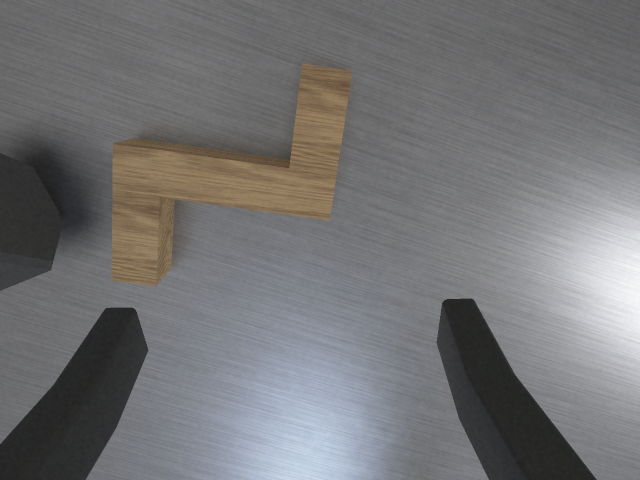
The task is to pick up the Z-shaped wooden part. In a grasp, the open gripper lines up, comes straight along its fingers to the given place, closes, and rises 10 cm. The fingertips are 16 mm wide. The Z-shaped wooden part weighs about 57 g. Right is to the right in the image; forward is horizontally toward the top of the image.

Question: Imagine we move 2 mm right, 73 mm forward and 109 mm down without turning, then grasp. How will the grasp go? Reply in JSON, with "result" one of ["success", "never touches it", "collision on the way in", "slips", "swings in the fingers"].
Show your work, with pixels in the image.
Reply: Open fingertips: (218, 59) and (397, 53)
Their height above the table: 14 mm
Way in: clear.
The fingers overlap it by 12 mm from their tips.
Width at the pads: 21 mm
Once gripped, the pads press on it head-on.
Weight: about 57 g
Center of mass: (228, 178)
The pads can hold that.
Answer: {"result": "success"}

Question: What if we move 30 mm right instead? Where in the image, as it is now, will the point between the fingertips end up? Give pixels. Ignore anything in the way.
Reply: (405, 327)

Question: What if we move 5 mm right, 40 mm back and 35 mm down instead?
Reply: (311, 380)
